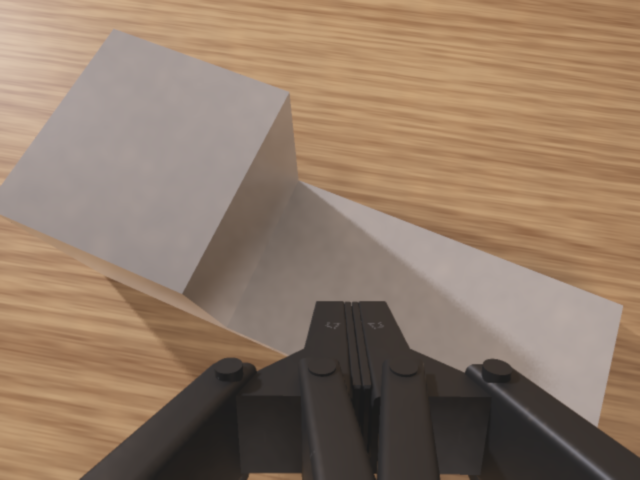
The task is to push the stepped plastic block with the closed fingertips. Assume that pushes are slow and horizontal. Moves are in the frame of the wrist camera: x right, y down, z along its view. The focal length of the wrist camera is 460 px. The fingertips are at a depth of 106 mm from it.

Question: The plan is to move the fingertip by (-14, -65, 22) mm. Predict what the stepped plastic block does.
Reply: It slides along with almost no turn.
